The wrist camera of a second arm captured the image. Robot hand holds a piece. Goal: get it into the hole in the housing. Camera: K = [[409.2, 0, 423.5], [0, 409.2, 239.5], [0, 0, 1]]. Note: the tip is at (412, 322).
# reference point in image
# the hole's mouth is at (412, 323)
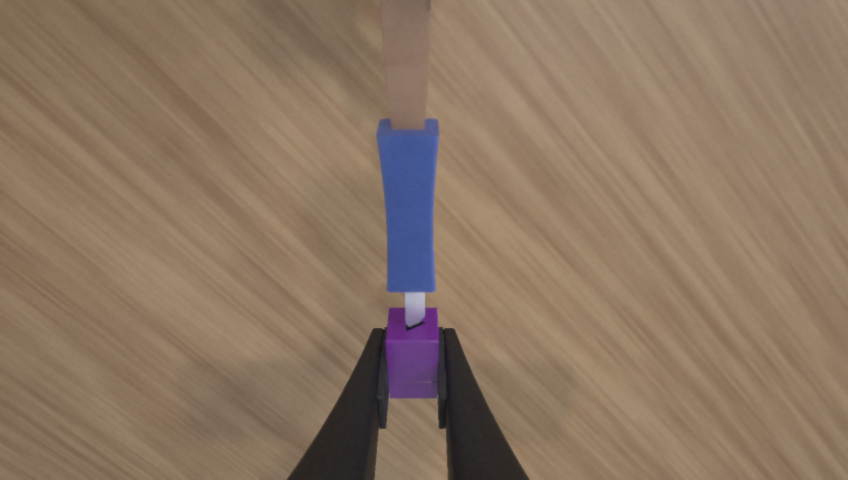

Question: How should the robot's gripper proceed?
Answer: It's lined up and straight, so push it straight in.

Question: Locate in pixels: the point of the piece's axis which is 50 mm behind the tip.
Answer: (408, 136)

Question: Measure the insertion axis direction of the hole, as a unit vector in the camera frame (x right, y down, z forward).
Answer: [0.00, 0.82, 0.57]

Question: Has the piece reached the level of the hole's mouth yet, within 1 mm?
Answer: yes

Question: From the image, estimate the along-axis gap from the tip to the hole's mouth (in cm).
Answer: 0.01 cm

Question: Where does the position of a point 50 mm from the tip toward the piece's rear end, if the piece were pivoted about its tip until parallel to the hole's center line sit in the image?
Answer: (408, 136)

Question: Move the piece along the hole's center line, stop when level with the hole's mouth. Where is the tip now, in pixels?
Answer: (412, 323)
